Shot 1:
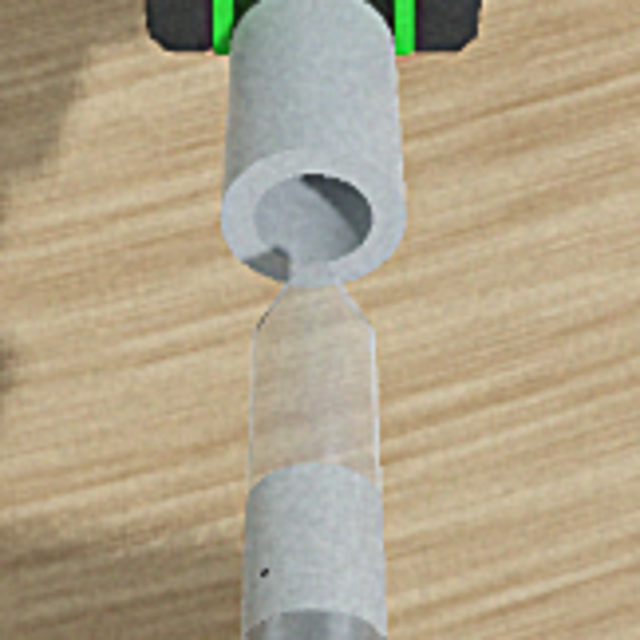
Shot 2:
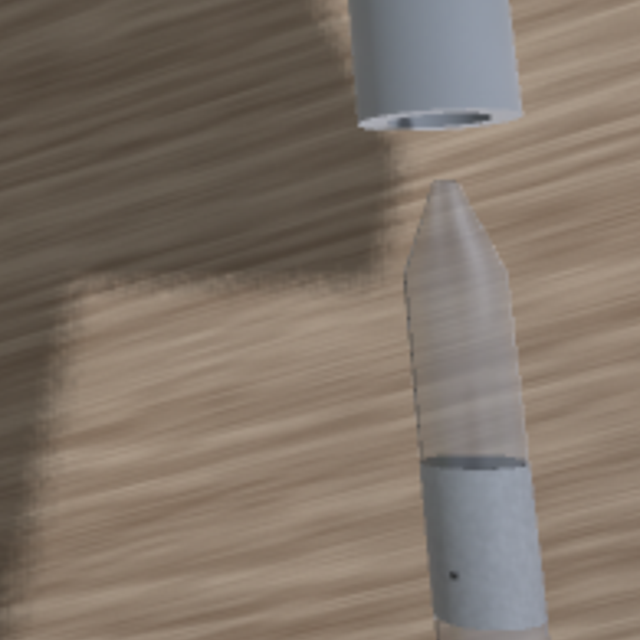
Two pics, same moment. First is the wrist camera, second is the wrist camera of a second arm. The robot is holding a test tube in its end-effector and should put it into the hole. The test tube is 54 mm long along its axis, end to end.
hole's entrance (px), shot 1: (313, 219)
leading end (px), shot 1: (313, 267)
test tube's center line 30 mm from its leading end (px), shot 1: (313, 539)
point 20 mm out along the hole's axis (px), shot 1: (313, 381)
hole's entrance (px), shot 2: (439, 120)
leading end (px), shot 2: (445, 181)
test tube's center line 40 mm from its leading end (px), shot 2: (489, 612)
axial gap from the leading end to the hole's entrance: 6.3 mm
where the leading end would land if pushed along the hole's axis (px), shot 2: (439, 120)
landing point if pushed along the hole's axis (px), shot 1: (313, 219)
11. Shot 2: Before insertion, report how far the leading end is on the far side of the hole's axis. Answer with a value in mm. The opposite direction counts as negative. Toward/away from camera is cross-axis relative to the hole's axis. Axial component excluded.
0.0
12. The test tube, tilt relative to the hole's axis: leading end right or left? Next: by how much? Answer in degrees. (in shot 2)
0°
